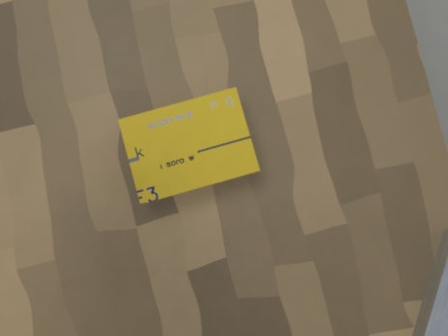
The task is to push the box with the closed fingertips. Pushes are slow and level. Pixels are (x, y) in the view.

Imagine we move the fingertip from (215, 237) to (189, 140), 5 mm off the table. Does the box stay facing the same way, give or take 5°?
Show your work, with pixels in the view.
In the view, it goes mostly up.
The center of mass is at (190, 146).
The push's line passes through the center of mass.
Pushing up, through the center of mass, slides it with almost no turn.
Answer: Yes.
